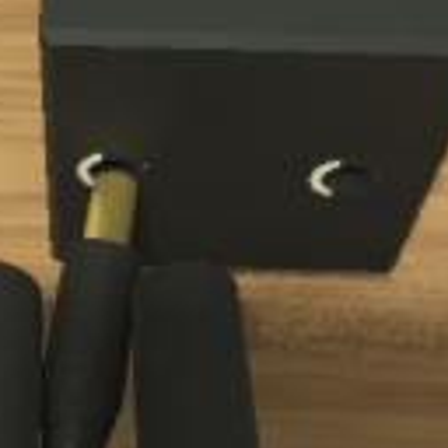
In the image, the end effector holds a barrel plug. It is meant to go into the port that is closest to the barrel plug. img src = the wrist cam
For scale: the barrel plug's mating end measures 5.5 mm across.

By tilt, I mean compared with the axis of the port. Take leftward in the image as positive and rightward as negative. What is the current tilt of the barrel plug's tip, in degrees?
-7.3°
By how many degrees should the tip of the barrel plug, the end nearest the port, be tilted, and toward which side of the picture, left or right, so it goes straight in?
7.3° to the left
